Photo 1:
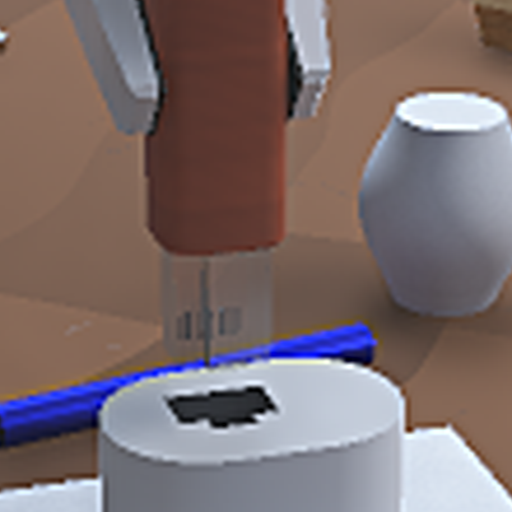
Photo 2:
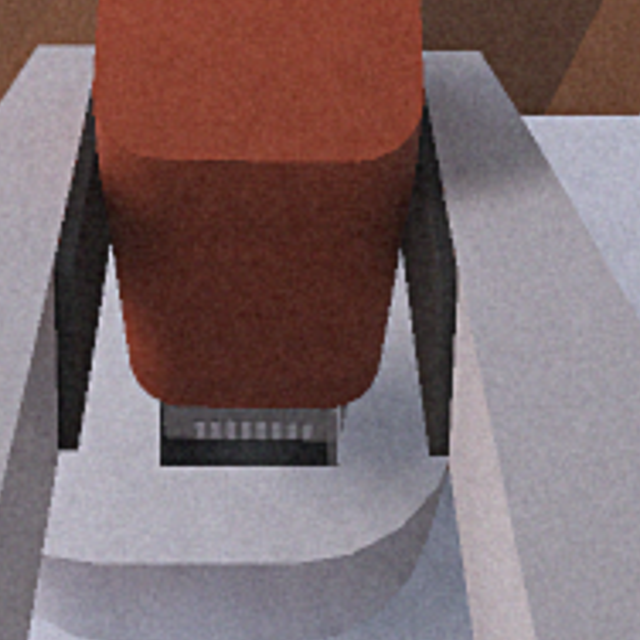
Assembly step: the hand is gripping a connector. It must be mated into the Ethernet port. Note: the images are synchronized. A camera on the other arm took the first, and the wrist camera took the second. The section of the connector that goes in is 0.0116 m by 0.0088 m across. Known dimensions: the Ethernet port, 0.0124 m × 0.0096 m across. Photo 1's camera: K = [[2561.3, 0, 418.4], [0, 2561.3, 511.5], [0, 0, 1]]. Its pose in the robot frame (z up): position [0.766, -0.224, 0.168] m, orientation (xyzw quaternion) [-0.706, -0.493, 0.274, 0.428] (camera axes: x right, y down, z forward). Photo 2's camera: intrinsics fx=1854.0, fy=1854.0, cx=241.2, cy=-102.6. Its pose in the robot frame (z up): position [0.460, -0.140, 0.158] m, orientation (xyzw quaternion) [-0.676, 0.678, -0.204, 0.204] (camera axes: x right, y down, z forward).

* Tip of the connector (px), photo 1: (216, 351)
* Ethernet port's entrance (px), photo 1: (221, 404)
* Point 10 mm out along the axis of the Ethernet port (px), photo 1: (221, 329)
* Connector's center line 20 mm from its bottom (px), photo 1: (215, 194)
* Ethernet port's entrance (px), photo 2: (248, 413)
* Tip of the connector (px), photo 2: (254, 391)
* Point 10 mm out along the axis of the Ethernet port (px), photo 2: (248, 365)
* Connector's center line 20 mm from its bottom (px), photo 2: (255, 280)
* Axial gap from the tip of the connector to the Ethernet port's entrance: 7 mm
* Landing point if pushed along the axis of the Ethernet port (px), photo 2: (253, 423)
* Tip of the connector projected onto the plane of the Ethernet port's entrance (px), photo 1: (216, 402)
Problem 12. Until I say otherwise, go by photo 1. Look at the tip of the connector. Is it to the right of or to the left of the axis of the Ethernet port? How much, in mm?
Left, 1 mm
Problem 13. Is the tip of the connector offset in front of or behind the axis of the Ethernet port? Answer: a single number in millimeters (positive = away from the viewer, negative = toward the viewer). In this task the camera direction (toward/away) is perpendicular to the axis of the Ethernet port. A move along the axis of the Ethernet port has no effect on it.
+1
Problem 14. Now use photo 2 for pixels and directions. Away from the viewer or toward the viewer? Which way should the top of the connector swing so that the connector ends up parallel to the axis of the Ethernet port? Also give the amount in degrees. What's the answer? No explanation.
0°
